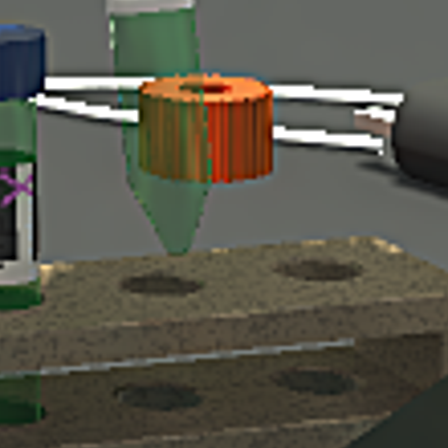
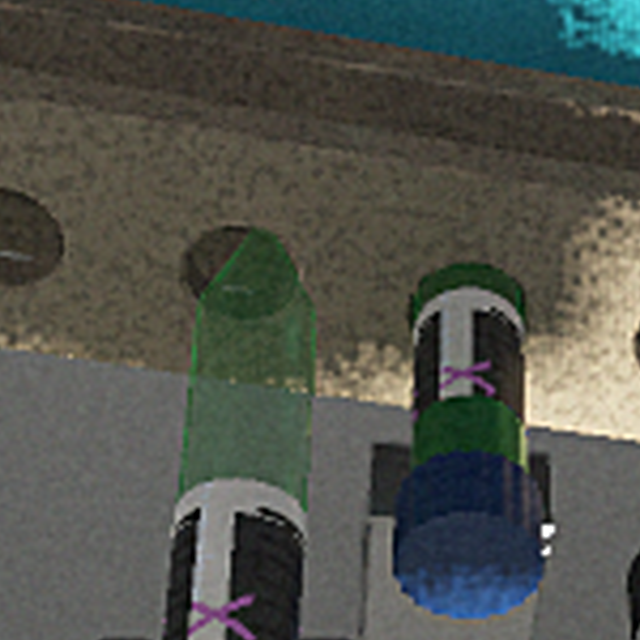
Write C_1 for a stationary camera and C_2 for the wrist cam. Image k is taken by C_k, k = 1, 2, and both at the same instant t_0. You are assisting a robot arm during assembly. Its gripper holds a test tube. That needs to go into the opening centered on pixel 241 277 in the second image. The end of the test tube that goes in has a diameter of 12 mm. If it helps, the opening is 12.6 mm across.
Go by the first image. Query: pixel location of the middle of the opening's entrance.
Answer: (159, 282)
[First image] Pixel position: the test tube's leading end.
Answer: (178, 252)
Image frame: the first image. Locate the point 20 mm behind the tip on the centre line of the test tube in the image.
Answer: (163, 117)
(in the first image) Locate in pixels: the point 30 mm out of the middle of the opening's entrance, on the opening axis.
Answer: (158, 88)
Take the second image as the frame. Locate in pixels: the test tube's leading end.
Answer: (263, 238)
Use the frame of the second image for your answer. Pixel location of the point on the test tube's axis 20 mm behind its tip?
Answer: (251, 387)
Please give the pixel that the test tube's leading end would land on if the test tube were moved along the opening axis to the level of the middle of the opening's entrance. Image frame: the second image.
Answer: (268, 195)
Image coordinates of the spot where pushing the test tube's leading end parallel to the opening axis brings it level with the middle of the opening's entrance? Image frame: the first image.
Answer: (179, 304)
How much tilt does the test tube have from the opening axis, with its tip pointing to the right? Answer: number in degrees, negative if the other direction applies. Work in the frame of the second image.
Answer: -2
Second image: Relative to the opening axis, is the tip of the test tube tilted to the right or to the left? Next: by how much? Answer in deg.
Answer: 2° left
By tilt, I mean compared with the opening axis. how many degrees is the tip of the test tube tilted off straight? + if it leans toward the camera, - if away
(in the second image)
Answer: +10°
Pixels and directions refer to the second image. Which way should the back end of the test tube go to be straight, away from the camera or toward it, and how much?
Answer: Toward the camera, 10 degrees.
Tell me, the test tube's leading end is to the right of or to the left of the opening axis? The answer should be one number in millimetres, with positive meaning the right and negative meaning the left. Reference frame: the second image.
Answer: 1.8
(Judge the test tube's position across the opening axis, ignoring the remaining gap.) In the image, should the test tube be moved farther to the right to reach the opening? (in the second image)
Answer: No
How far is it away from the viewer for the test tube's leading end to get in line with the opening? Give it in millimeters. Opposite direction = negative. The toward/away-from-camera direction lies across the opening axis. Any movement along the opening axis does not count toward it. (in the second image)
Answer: 11.1
